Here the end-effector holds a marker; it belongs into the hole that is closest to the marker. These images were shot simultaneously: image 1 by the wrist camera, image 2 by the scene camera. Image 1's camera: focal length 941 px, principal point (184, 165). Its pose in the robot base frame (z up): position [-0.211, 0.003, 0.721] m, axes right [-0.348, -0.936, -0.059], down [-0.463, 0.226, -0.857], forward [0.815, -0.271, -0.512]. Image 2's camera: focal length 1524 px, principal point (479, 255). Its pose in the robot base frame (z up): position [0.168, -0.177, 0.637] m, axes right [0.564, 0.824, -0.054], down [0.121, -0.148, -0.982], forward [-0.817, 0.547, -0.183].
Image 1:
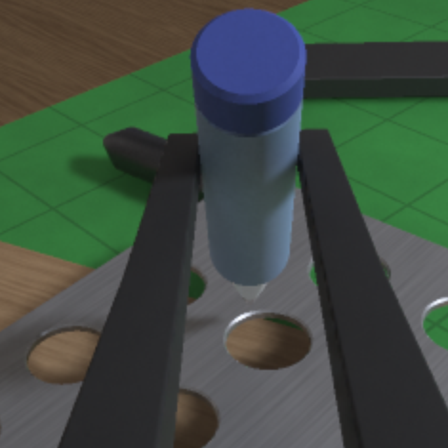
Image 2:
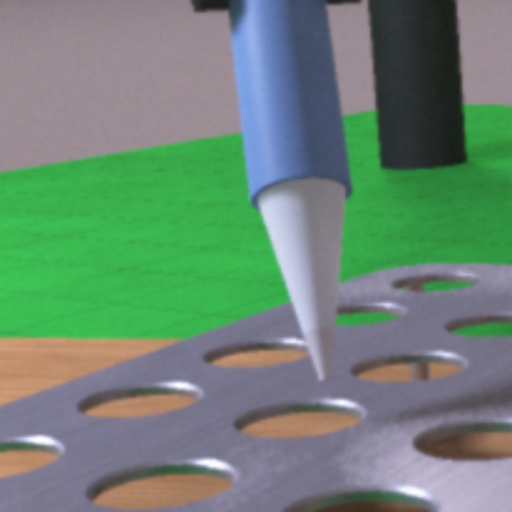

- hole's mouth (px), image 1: (267, 338)
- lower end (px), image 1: (249, 301)
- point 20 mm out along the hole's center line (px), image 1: (266, 273)
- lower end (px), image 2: (325, 380)
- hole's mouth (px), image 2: (300, 417)
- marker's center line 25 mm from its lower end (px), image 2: (307, 236)
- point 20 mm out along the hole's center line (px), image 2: (291, 299)
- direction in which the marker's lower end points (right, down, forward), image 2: [0.16, 0.93, -0.33]
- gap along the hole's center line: 7.3 mm
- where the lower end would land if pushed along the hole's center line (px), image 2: (328, 423)
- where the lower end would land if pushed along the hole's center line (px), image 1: (250, 324)

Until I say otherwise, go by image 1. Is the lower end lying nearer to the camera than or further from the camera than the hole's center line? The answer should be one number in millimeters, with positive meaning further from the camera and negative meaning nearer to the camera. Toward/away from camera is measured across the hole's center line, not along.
5.2

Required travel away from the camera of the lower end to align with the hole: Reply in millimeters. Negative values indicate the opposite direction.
-5.2

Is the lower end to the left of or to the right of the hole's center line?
left

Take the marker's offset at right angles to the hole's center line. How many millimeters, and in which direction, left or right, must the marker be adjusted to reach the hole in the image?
4.2 mm, right

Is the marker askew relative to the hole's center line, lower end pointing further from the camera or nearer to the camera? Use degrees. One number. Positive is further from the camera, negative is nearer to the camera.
30
